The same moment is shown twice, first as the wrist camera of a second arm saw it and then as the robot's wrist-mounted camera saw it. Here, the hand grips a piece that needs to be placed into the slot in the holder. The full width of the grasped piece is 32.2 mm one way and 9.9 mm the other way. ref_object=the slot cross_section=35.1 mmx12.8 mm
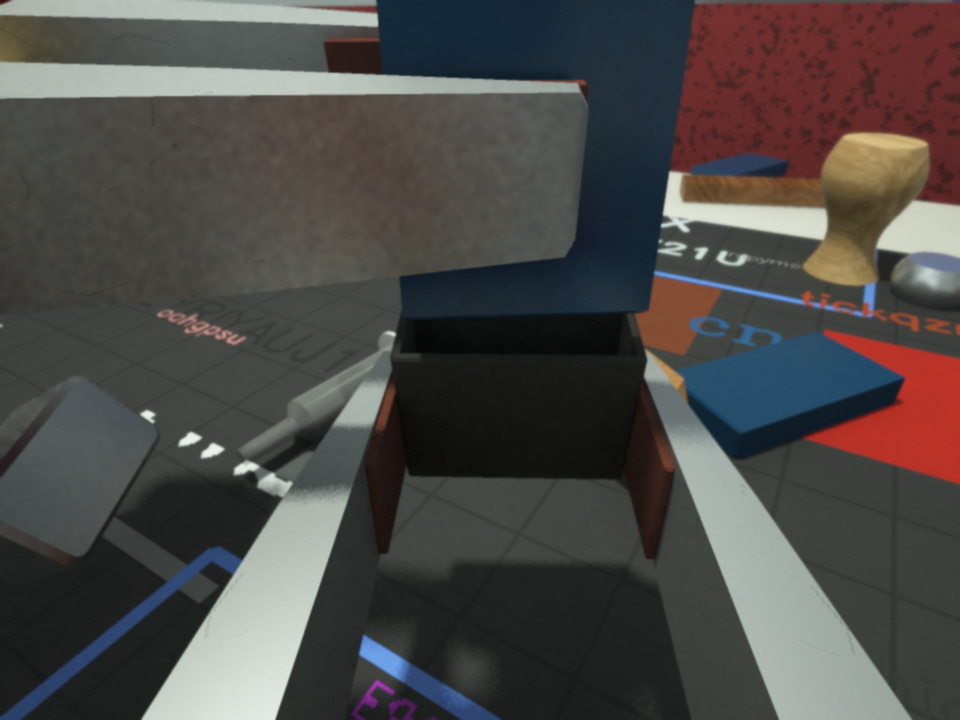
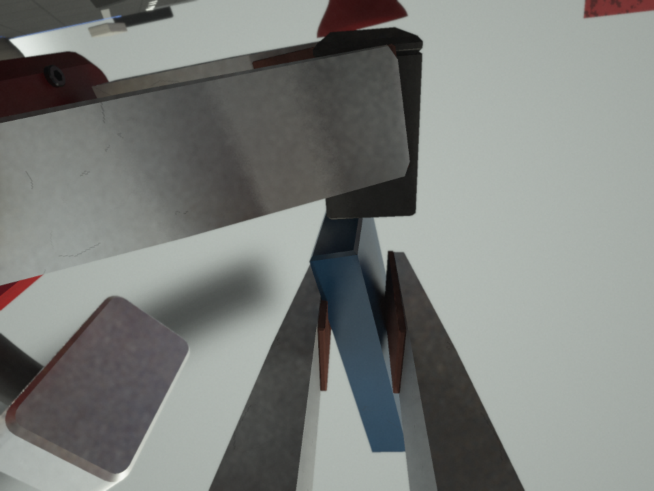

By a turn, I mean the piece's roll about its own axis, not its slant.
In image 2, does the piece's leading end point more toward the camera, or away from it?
toward
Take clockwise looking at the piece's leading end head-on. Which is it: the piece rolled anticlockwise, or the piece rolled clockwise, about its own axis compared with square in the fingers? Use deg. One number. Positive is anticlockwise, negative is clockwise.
-5
